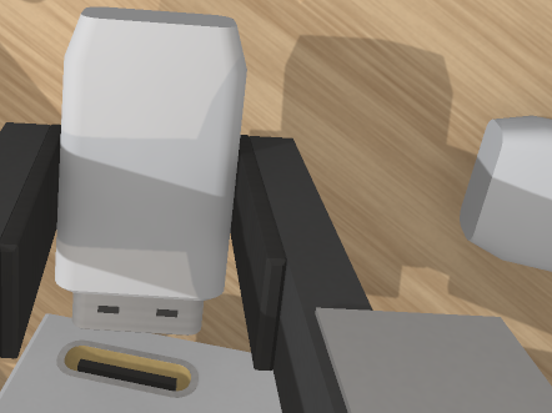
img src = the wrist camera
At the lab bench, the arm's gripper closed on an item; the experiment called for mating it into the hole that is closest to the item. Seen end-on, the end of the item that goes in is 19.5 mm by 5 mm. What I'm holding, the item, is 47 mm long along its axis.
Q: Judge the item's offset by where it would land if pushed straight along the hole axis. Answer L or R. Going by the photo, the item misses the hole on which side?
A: R
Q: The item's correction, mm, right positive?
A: -1 mm
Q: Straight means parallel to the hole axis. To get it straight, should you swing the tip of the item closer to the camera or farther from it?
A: farther
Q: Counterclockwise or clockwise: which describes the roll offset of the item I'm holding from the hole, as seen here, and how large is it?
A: Counterclockwise, 12°.
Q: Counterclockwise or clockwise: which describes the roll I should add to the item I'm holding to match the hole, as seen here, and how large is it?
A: Clockwise, 12°.
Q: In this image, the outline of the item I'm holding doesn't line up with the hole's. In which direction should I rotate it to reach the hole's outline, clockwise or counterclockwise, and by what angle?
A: Clockwise, 12°.
